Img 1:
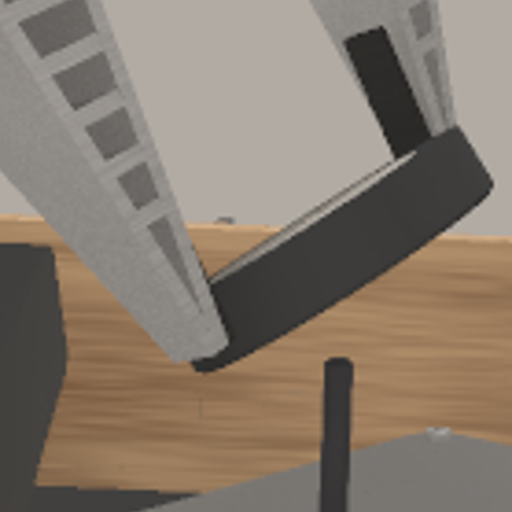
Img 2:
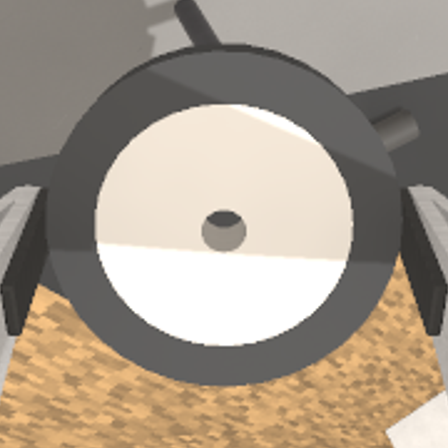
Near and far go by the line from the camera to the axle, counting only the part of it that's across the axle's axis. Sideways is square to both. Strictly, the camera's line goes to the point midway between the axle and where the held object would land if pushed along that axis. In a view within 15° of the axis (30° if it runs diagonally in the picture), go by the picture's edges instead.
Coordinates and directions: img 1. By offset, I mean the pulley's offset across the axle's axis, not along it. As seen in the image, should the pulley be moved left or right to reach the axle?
Left
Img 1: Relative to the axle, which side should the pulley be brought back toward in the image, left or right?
Left
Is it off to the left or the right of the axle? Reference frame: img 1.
right
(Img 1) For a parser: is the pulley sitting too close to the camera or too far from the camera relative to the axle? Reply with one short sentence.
It is too close to the camera.
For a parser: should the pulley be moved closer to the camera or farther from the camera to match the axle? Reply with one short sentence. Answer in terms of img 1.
It should be moved farther from the camera.
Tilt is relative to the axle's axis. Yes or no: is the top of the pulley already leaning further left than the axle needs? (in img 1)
yes
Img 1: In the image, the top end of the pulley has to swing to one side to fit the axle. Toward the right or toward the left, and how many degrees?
Toward the right, 35°
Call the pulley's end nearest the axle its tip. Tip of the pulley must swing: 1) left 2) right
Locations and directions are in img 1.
1
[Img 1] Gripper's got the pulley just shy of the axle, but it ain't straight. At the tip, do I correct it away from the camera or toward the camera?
Away
